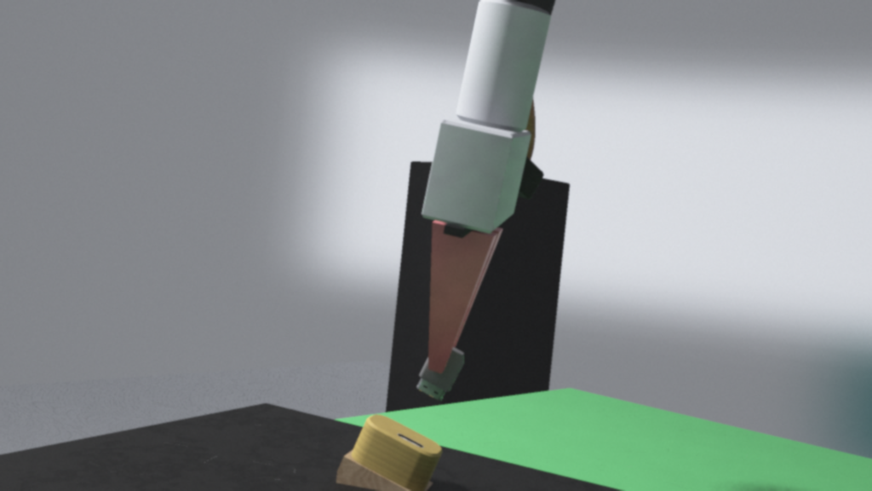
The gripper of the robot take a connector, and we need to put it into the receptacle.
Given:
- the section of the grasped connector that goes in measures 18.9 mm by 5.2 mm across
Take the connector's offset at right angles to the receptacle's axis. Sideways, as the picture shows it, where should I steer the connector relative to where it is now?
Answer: Further right
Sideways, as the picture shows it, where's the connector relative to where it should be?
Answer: Too far left
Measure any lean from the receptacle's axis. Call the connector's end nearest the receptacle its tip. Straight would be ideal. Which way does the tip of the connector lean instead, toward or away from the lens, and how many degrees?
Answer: Away from the lens, 8°
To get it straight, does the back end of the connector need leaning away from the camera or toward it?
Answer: Away from the camera
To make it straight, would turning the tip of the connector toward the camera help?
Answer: Yes
